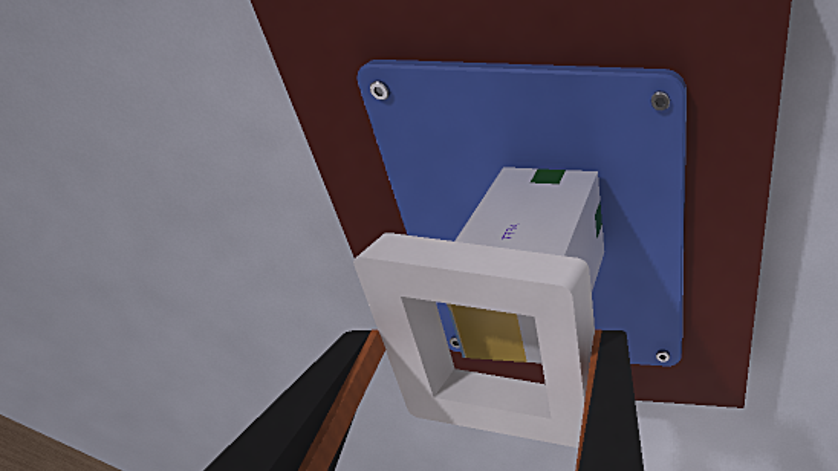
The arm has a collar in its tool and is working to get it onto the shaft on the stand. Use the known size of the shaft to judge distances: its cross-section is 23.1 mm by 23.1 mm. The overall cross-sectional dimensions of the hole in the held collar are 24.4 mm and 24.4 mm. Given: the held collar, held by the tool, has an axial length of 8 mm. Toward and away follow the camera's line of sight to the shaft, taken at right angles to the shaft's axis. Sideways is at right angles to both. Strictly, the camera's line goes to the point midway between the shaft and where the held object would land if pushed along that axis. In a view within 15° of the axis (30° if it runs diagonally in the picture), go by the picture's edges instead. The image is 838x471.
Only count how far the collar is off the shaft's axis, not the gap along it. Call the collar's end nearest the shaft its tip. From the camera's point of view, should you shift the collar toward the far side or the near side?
The far side
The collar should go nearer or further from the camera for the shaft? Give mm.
Further, 3.0 mm.
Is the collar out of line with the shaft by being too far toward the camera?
Yes
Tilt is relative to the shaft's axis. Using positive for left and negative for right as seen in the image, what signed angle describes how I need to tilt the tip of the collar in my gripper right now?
8°
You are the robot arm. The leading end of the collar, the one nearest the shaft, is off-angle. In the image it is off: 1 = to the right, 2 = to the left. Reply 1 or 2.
1
